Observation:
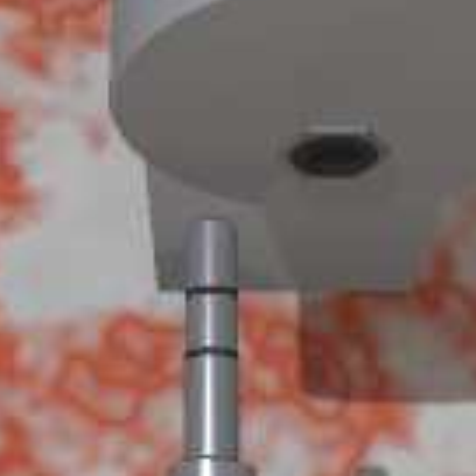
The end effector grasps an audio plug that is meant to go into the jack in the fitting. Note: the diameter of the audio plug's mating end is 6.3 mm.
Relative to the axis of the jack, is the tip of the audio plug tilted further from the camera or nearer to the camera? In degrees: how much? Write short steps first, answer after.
Tip at (211, 222)
20 mm back along its center line: (211, 383)
If it were straight, that would be at (212, 379)
The difference has a component of 4.7 px further from the camera
At about 2.85 px/mm, that's 4.7 / 2.85 = 1.6 mm
Its tail end leans asin(1.6 / 20) = 5° that way, so its tip points nearer to the camera
Answer: nearer, 5 deg
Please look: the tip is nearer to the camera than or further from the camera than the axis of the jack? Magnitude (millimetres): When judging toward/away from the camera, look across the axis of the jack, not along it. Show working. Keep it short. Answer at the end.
Tip at (211, 222), jack at (334, 156)
Gap along the axis ≈ 13.0 mm
Pushed straight in, it lands at (211, 128)
Its miss has a component of 31.9 px nearer to the camera
Scale that way ≈ 3.79 px/mm
Offset = 31.9 / 3.79 = 8.4 mm
Answer: nearer, 8.4 mm
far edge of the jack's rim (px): (333, 169)
